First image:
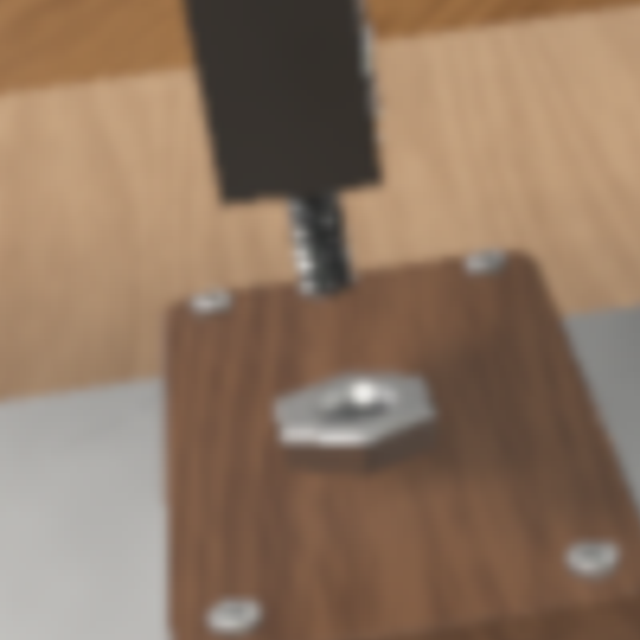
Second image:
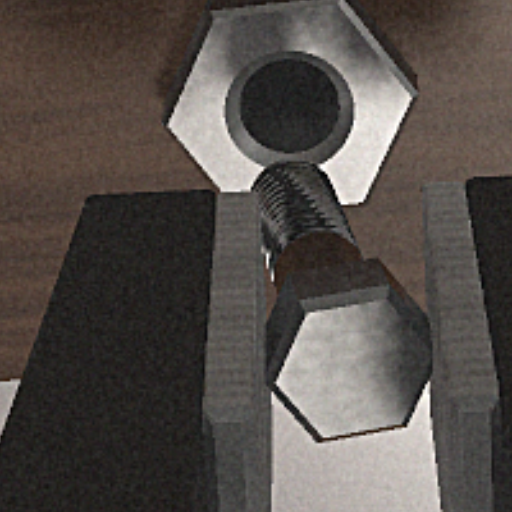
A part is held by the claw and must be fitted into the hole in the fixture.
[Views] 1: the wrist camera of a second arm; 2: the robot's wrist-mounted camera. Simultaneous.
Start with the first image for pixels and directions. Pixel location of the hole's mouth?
(354, 403)
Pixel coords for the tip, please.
(328, 286)
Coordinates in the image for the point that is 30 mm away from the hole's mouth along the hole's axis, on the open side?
(303, 82)
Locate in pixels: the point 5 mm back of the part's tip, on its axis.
(320, 236)
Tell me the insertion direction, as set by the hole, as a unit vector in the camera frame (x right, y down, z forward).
[0.09, 0.87, 0.48]
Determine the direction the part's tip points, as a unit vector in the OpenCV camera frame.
[0.08, 0.80, 0.60]
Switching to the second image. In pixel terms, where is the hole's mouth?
(289, 111)
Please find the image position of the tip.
(290, 197)
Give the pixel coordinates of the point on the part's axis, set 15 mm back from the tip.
(333, 311)
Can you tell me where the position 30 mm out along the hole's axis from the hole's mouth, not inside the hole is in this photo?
(289, 336)
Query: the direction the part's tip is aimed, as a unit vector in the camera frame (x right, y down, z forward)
[-0.13, -0.28, 0.95]
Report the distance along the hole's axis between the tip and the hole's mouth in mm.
11.5 mm
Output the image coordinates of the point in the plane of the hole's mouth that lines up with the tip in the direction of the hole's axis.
(290, 121)
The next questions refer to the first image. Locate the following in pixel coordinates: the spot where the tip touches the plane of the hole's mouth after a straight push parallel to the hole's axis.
(347, 405)
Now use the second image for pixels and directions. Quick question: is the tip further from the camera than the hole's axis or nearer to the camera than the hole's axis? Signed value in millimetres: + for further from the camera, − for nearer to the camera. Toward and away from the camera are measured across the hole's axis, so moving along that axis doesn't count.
0.6
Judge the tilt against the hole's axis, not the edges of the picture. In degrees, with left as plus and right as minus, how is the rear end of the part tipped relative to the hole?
-8°
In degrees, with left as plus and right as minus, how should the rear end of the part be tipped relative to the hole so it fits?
+8°
